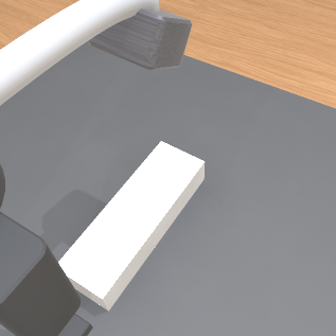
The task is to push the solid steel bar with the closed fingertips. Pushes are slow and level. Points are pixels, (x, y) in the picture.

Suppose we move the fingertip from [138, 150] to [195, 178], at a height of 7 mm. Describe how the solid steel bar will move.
It slides, and turns clockwise by about 30° (seen from above).
